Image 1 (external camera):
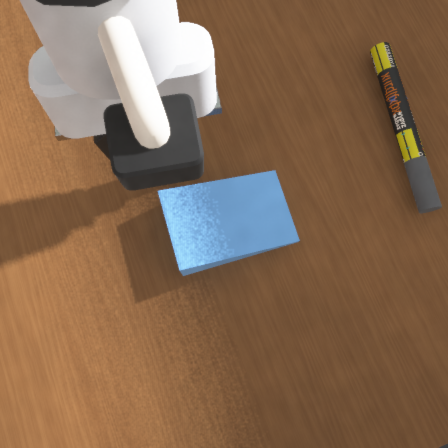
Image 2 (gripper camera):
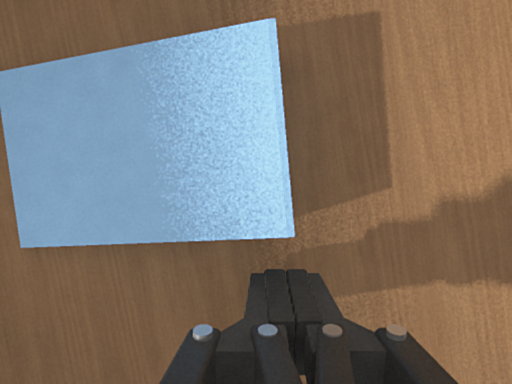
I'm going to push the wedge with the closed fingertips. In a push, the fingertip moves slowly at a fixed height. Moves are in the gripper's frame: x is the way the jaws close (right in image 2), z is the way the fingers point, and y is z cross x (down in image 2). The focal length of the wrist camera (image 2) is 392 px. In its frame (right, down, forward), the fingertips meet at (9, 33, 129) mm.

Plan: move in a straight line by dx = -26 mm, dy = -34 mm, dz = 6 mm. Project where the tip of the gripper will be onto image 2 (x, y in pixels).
(203, 187)

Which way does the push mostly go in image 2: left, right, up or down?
up

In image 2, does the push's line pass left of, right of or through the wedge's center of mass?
Through it

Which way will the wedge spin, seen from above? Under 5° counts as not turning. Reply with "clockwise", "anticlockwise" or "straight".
straight

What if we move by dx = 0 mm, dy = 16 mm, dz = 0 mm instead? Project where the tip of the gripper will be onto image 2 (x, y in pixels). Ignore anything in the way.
(283, 335)

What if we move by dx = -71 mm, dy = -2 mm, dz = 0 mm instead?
(64, 287)
